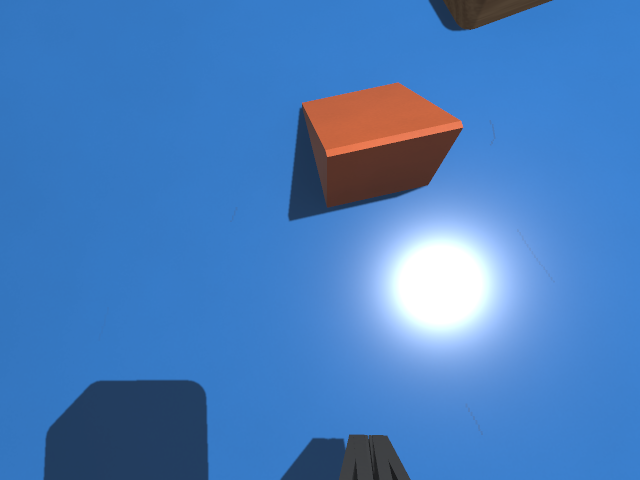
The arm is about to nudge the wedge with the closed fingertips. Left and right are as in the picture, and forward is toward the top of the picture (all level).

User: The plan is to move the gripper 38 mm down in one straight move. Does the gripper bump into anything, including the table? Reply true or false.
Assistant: true

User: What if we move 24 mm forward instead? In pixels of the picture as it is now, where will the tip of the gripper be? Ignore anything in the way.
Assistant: (364, 336)
